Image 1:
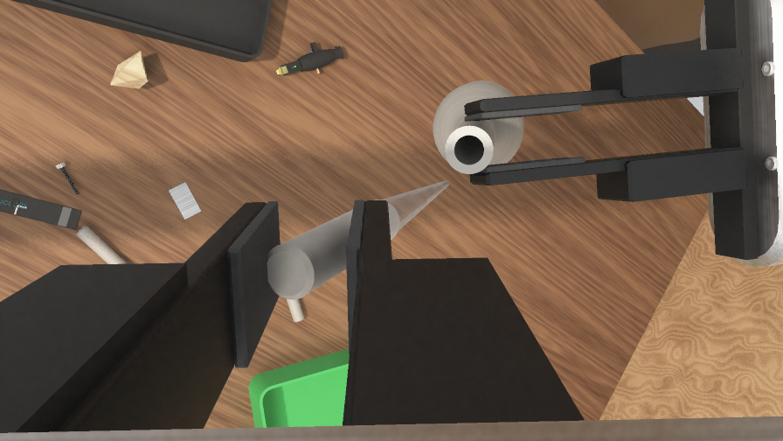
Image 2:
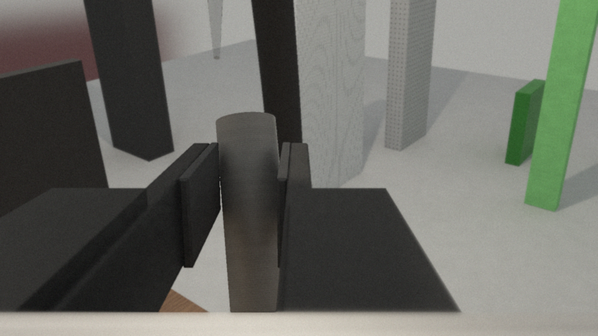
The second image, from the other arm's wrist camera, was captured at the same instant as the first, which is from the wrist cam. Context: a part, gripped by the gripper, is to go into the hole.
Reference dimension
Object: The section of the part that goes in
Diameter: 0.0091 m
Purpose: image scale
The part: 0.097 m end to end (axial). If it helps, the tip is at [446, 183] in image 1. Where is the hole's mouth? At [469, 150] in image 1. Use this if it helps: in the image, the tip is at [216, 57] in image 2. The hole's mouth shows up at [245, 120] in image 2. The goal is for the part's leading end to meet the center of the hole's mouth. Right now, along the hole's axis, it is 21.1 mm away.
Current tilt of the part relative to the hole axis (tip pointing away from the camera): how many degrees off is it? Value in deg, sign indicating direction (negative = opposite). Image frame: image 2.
-12
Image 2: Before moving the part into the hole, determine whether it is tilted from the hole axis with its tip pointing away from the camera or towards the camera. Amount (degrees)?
Towards, 12 degrees
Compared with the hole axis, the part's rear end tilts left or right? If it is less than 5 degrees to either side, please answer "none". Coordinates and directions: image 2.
none
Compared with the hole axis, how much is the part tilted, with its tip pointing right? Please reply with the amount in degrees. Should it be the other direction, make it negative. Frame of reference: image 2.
-2
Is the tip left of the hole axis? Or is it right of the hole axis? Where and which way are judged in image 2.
Left
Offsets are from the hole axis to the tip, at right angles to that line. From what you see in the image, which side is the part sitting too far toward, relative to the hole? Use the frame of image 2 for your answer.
The left
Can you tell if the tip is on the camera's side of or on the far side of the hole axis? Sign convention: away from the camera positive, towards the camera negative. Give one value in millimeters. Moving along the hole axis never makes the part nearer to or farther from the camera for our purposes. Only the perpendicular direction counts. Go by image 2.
7
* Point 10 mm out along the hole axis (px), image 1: [467, 153]
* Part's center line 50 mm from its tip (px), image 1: [386, 217]
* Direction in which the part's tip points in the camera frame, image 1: [0.36, -0.21, 0.91]
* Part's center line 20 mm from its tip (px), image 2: [215, 1]
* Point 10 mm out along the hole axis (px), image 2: [242, 84]
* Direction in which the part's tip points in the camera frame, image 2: [0.08, 0.93, -0.37]
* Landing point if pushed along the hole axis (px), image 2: [222, 129]
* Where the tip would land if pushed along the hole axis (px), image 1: [451, 173]
